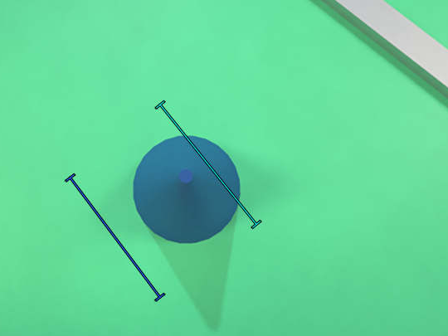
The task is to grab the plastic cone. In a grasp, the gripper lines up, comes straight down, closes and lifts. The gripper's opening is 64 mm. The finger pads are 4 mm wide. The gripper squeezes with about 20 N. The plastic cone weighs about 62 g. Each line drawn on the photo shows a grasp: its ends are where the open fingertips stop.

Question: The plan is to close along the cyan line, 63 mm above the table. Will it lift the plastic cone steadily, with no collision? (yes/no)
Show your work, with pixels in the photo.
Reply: Open fingertips: [160, 104] and [256, 224]
Way in: clear.
Between the pads: nothing. They close 3 mm to the side of it.
Answer: no
